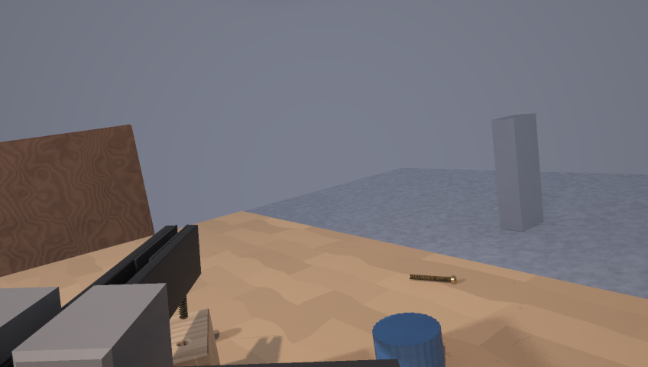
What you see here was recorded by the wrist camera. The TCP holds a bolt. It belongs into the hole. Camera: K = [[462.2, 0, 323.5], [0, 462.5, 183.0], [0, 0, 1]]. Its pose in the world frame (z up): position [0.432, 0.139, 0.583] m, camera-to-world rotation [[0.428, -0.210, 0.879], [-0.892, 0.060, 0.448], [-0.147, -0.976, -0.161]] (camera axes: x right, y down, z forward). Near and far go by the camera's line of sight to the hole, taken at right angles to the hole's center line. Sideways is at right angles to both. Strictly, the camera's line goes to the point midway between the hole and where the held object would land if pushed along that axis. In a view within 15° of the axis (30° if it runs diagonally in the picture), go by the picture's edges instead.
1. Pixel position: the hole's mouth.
[183, 342]
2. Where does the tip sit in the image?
[183, 317]
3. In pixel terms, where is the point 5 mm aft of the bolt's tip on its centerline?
[182, 303]
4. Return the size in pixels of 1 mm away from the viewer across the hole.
1.3
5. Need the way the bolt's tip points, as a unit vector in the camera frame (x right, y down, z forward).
[0.02, 0.99, 0.16]
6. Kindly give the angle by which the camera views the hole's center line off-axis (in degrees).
65.7 degrees
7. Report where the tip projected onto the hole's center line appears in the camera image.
[179, 323]
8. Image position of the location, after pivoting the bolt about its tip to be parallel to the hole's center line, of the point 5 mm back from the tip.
[180, 303]
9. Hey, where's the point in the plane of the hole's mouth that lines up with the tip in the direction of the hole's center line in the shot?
[187, 336]
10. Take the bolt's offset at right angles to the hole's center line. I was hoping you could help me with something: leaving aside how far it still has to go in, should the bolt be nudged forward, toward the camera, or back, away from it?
forward
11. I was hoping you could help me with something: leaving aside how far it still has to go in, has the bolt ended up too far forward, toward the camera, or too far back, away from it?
back
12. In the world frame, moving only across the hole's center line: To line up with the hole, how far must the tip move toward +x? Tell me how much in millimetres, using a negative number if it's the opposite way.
-3.7
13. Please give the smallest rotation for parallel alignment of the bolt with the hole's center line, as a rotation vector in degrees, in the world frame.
[-6, -3, 0]
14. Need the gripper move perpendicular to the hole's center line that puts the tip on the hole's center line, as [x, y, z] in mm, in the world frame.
[-3.7, -1.7, 0.0]
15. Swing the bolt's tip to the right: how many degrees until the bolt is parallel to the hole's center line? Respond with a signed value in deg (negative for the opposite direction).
6.7
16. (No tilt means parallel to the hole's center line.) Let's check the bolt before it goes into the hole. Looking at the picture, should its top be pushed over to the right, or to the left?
Left
